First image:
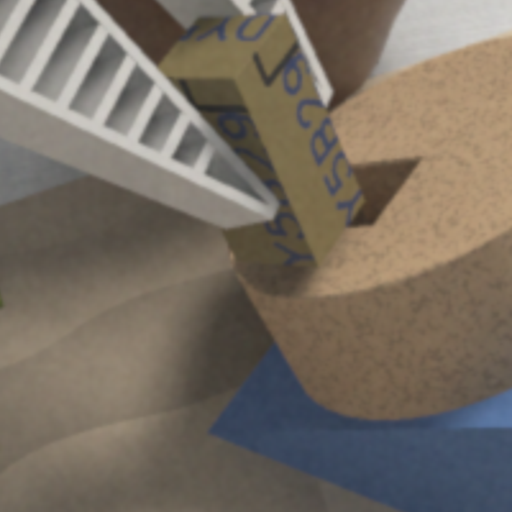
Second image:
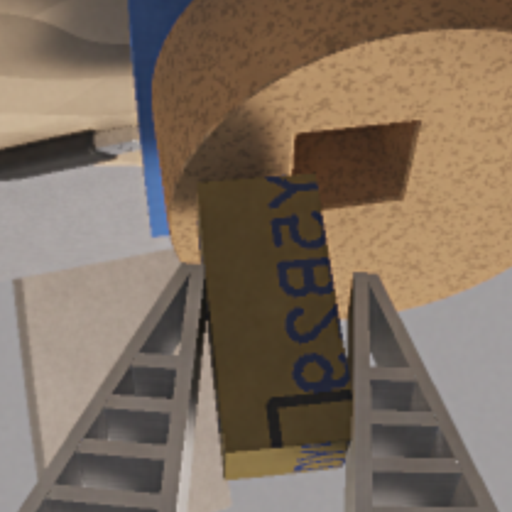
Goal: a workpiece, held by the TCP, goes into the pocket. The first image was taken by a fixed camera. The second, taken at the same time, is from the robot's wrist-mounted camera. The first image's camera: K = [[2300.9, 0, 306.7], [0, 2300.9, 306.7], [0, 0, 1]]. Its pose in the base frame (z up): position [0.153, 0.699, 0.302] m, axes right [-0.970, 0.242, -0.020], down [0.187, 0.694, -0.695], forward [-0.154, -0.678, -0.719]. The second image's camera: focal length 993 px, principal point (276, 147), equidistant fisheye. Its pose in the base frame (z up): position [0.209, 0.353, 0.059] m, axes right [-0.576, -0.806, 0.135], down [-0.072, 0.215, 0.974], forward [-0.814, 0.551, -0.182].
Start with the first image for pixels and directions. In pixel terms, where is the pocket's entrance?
(354, 194)
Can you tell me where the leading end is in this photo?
(300, 231)
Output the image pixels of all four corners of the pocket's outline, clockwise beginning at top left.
(338, 167), (420, 157), (371, 223), (288, 231)
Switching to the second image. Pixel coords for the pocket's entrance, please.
(351, 168)
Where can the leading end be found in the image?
(253, 205)
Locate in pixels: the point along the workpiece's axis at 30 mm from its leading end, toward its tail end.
(280, 405)
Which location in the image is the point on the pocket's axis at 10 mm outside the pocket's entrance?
(367, 222)
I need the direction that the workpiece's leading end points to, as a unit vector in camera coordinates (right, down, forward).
[-0.13, -0.85, 0.51]
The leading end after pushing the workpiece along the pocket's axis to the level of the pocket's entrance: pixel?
(249, 182)
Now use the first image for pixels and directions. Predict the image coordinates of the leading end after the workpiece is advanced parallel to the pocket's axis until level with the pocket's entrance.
(312, 252)
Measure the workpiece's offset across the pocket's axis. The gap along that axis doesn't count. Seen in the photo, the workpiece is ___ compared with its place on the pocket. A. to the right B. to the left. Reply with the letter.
B
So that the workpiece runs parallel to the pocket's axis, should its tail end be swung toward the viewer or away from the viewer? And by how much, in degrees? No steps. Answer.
away, 8 deg
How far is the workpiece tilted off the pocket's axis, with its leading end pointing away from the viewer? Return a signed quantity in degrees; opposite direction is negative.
8
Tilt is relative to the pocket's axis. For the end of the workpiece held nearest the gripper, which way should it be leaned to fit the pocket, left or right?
left
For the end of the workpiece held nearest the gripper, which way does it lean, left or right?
right
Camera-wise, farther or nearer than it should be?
Nearer
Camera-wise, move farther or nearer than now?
Farther
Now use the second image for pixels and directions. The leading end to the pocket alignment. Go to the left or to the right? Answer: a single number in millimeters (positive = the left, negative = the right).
-15.1
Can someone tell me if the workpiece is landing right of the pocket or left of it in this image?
It's landing left of it.
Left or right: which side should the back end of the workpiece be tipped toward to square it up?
Right
